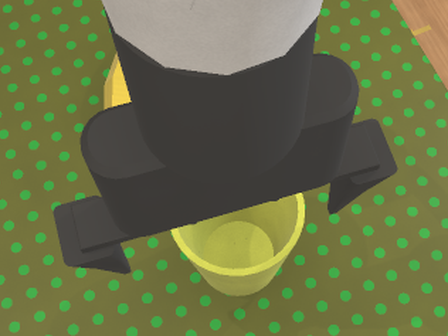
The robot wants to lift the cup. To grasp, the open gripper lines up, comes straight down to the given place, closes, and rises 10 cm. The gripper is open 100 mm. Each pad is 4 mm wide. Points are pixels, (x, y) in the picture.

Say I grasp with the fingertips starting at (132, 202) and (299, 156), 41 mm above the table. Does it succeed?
No.
